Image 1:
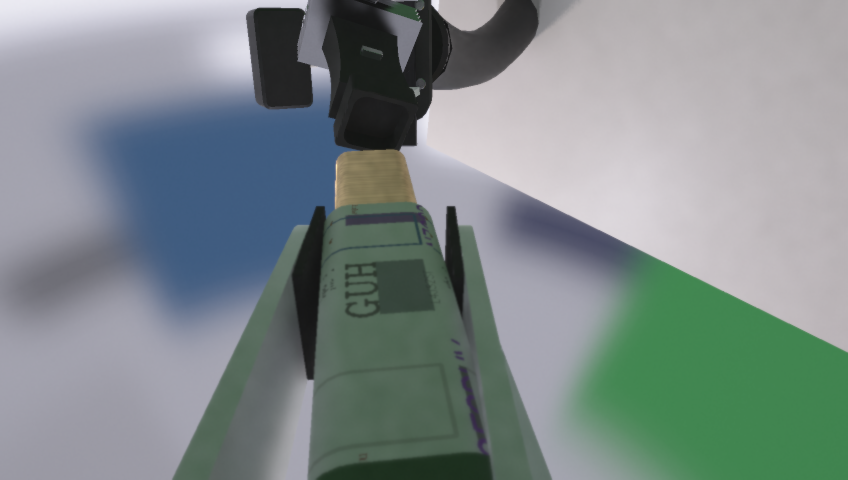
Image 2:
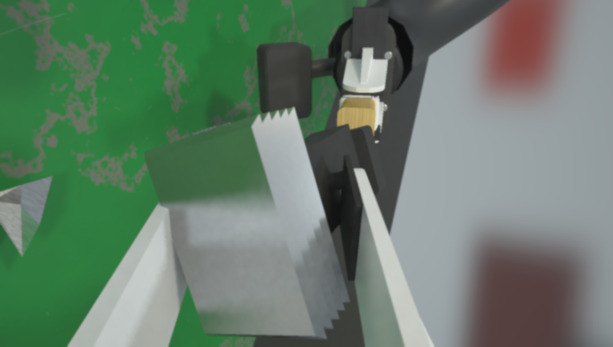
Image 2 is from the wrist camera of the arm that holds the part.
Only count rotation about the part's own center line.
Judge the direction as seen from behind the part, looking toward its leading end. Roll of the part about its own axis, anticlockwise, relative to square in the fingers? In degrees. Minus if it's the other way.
18
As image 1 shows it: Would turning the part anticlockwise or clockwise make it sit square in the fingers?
anticlockwise
